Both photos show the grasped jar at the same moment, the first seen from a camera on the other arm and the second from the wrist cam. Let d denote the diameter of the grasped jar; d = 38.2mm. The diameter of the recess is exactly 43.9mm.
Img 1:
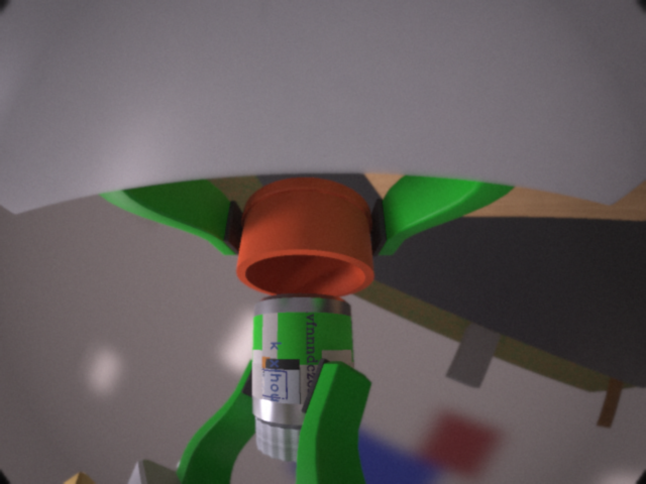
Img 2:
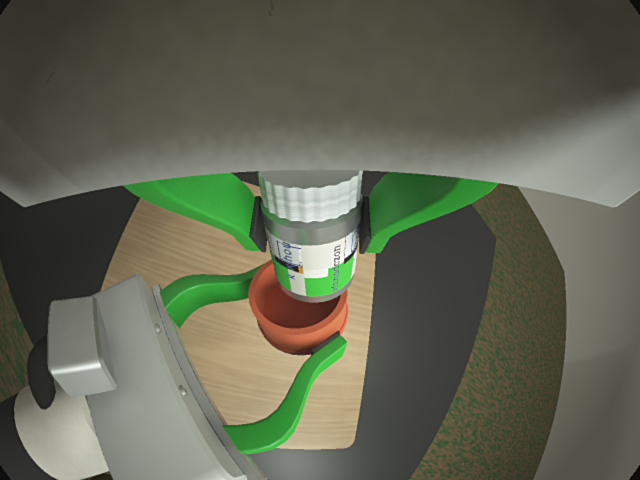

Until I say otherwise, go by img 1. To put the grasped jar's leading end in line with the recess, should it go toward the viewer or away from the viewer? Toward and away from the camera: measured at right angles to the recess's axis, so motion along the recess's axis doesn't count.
toward

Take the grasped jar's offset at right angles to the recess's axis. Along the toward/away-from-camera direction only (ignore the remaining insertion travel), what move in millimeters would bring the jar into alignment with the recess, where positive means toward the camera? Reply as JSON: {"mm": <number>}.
{"mm": 10.7}

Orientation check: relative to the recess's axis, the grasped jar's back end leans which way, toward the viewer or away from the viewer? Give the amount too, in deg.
3° away

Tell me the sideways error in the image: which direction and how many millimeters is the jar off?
Left, 0.6 mm

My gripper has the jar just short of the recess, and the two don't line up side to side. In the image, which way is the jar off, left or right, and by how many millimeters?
Left, 0.6 mm
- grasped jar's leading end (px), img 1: (302, 303)
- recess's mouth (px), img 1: (304, 281)
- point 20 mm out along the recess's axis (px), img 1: (303, 335)
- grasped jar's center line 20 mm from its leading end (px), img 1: (303, 353)
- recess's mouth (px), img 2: (297, 288)
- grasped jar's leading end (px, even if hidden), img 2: (314, 272)
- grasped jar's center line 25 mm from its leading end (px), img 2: (313, 233)
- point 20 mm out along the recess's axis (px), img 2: (292, 263)
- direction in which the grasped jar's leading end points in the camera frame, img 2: [0.02, 0.74, 0.67]
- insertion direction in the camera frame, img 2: [0.04, 0.70, 0.71]
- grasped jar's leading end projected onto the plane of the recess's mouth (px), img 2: (315, 279)
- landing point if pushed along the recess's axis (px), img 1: (303, 290)
